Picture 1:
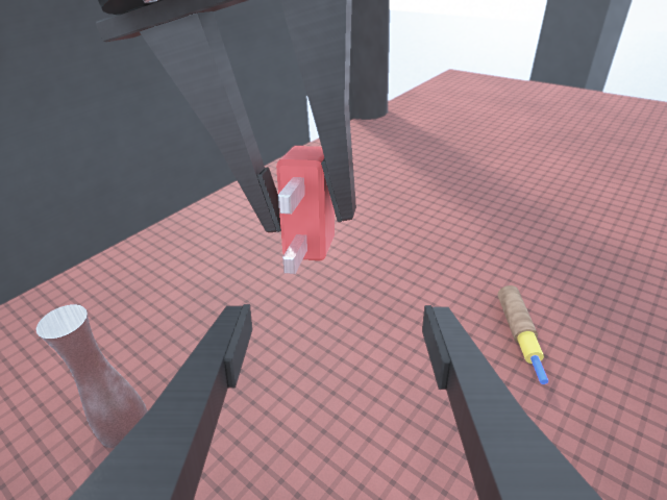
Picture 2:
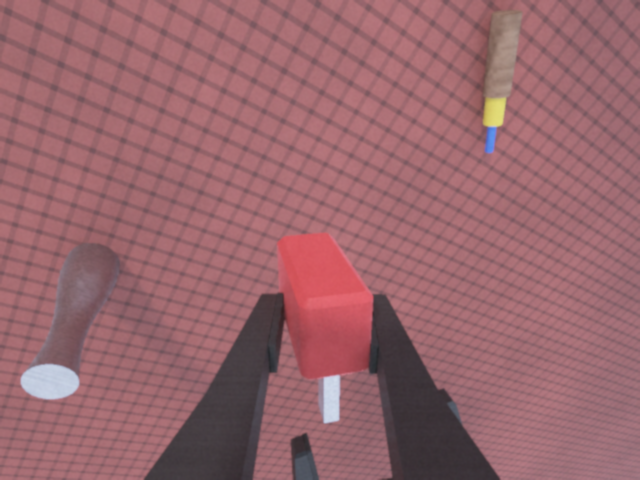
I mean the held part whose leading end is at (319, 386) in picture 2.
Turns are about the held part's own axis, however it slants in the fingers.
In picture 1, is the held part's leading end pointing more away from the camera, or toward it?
toward
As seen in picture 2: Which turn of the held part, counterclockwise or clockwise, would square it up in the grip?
clockwise
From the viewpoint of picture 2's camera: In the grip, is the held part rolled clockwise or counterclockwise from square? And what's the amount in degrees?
counterclockwise, 14°
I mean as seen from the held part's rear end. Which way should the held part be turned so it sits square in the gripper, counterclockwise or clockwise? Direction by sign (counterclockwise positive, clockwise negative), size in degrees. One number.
-14
